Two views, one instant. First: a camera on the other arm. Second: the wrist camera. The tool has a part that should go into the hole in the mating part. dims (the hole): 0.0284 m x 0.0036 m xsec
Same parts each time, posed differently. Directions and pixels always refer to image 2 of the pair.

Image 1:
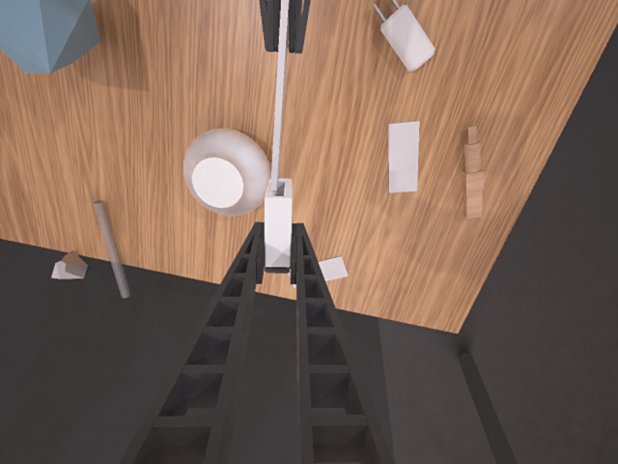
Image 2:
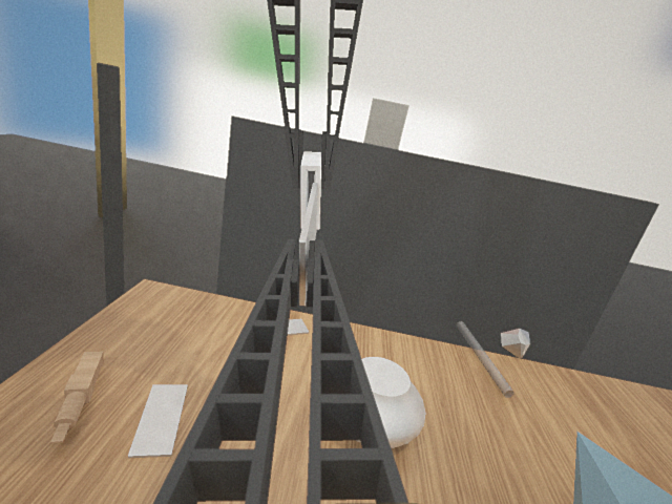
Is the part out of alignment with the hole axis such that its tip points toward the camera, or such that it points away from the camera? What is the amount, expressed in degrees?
toward, 0.1 degrees
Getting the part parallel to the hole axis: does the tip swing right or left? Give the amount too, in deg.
left, 3.0 degrees
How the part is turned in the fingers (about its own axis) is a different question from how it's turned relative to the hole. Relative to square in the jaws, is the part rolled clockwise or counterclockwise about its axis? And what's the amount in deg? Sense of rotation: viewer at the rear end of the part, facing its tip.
0.0 degrees
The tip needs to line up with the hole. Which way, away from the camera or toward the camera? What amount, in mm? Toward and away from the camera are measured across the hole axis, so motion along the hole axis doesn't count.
toward, 5 mm
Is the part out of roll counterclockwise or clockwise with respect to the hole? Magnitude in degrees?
0.0 degrees
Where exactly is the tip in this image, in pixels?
(314, 207)
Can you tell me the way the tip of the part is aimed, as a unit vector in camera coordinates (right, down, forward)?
[0.02, -0.47, 0.88]

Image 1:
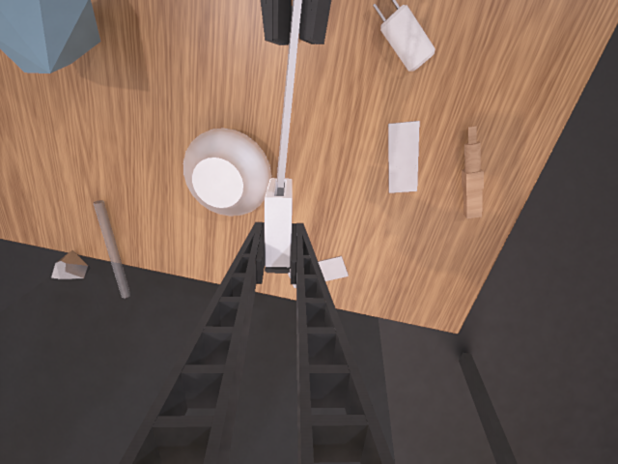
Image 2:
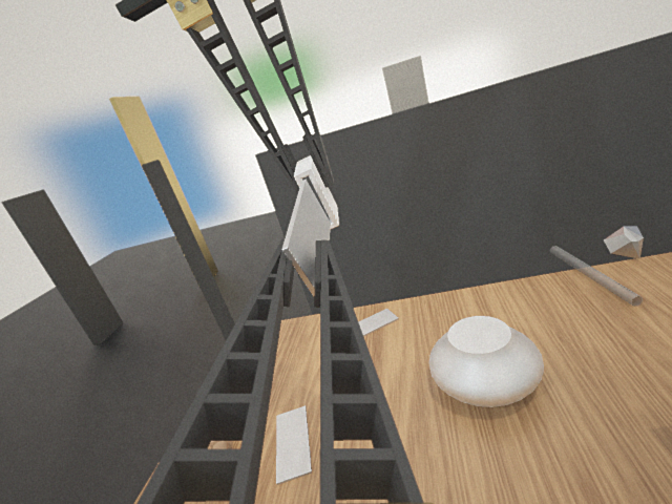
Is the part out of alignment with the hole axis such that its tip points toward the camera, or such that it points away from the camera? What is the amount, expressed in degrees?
toward, 3.3 degrees
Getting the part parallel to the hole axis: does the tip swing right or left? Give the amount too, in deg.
left, 3.3 degrees
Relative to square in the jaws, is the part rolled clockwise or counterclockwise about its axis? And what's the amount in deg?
counterclockwise, 29.6 degrees
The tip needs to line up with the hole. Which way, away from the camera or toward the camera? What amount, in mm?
away, 1 mm
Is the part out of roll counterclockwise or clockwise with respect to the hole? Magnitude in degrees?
counterclockwise, 2.4 degrees
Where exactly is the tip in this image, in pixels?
(316, 202)
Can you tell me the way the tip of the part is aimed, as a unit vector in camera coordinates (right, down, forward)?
[0.02, -0.52, 0.85]

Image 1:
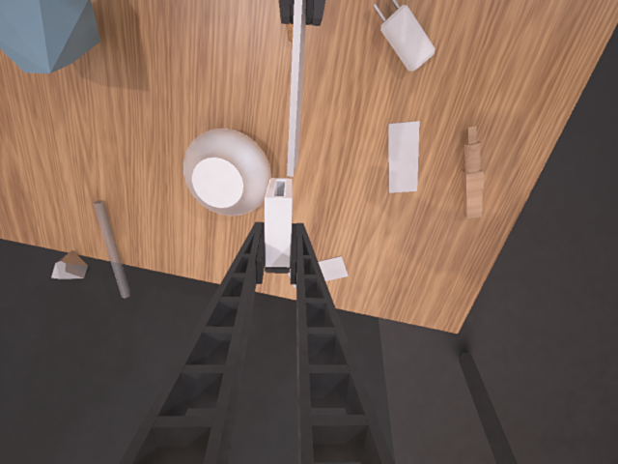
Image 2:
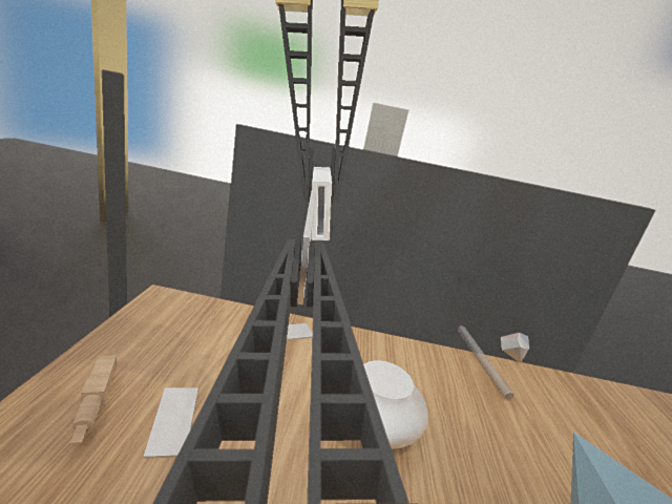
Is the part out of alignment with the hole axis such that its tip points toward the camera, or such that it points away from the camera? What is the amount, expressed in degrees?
away, 4.3 degrees
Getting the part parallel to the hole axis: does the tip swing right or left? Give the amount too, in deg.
left, 1.3 degrees
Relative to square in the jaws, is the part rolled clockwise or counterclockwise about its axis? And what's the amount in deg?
clockwise, 4.8 degrees
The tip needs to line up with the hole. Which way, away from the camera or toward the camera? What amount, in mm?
away, 1 mm
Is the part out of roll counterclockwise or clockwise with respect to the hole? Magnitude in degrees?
clockwise, 4.7 degrees
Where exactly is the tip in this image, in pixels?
(311, 215)
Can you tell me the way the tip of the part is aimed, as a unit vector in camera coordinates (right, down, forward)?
[-0.02, -0.39, 0.92]

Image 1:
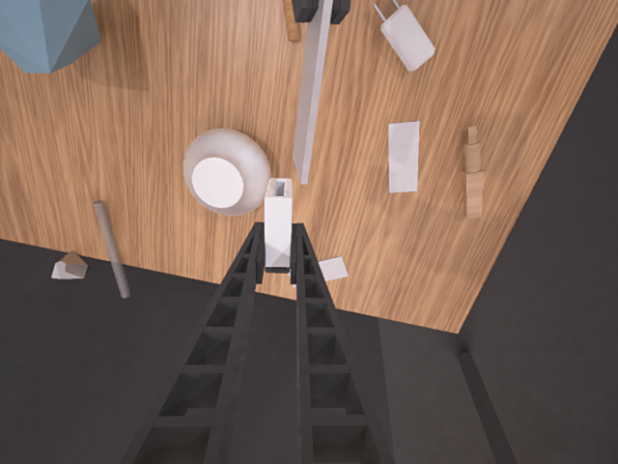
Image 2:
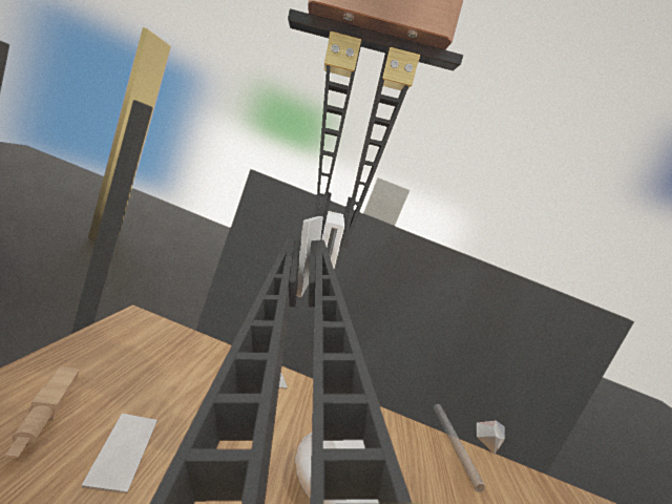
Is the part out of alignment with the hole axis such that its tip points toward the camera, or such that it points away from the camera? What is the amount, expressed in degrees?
away, 10.9 degrees
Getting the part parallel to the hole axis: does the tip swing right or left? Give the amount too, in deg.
left, 3.3 degrees
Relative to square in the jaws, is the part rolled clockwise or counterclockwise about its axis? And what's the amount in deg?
clockwise, 4.7 degrees
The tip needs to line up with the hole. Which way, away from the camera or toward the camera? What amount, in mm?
away, 8 mm
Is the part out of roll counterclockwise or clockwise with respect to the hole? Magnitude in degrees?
counterclockwise, 6.7 degrees
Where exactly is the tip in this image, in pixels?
(318, 241)
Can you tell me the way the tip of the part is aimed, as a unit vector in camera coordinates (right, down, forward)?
[0.03, -0.12, 0.99]
